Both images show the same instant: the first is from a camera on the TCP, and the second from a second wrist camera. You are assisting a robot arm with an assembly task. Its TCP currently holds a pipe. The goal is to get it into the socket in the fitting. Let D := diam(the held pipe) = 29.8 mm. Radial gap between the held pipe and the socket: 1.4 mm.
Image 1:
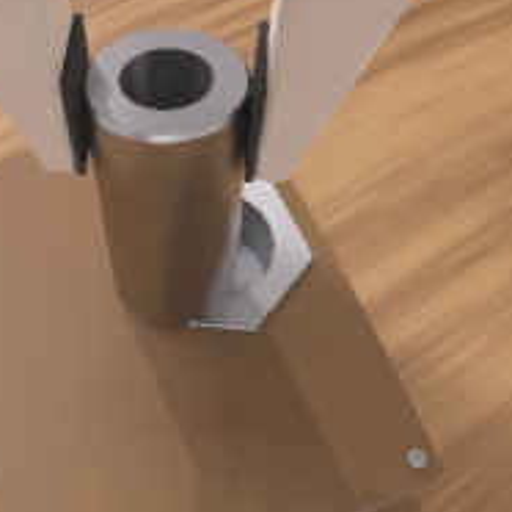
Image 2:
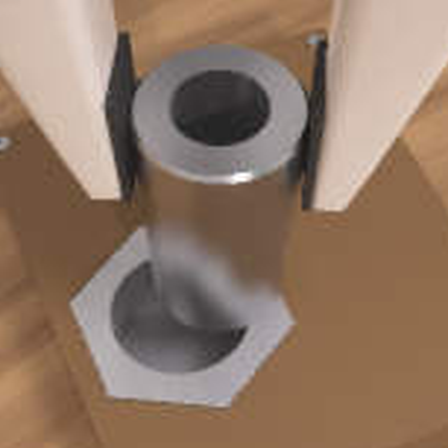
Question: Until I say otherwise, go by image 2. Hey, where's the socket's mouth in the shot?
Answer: x=180, y=310
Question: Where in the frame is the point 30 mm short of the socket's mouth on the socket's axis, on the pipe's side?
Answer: x=171, y=242
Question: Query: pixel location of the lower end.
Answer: x=218, y=274
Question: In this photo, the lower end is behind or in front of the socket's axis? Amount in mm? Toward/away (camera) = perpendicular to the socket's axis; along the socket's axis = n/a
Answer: Behind, 8.2 mm
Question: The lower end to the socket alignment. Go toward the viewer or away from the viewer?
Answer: Toward
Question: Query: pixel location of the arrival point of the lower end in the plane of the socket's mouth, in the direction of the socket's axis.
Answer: x=218, y=276
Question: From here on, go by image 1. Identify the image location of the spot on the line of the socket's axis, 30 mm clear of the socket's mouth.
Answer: x=214, y=175
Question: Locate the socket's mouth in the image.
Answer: x=209, y=243
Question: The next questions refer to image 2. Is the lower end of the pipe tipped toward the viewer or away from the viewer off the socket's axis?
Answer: Away
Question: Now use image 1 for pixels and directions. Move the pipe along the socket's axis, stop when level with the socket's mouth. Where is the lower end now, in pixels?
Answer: x=174, y=274
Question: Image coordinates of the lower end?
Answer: x=174, y=271
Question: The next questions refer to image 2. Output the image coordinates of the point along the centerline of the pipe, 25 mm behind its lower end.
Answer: x=218, y=223
